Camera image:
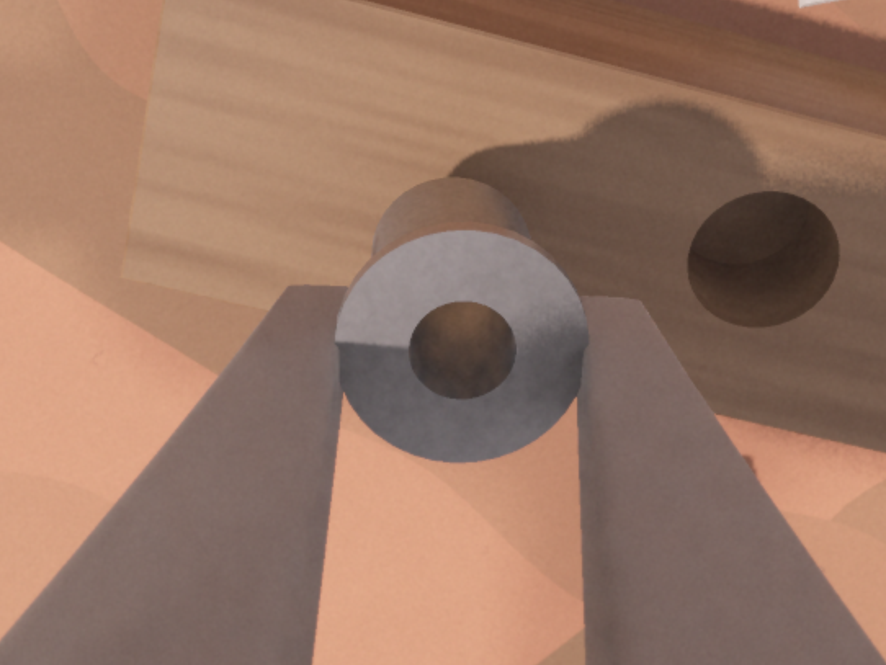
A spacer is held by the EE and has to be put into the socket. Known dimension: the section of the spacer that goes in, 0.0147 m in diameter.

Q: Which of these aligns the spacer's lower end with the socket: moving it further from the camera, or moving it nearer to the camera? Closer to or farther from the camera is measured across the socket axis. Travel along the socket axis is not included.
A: further
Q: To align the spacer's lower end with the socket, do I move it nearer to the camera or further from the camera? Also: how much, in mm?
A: 10.6 mm further
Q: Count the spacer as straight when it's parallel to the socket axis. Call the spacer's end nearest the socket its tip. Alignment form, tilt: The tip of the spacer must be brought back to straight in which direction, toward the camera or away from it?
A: The tip must be brought back 5° toward the camera.
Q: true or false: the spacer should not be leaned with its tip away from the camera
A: true
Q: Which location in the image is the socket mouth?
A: (763, 261)
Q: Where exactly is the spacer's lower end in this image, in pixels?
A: (451, 254)
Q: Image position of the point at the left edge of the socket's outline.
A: (687, 274)
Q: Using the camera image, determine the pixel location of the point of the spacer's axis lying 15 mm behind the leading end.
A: (458, 317)
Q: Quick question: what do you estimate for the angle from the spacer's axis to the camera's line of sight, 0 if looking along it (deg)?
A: 20
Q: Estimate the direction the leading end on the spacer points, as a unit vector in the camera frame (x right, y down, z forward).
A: [-0.07, -0.40, 0.91]
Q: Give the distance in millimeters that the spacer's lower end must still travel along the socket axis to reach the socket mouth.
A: 8.6 mm
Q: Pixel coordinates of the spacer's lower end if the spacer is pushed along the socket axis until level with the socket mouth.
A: (454, 215)
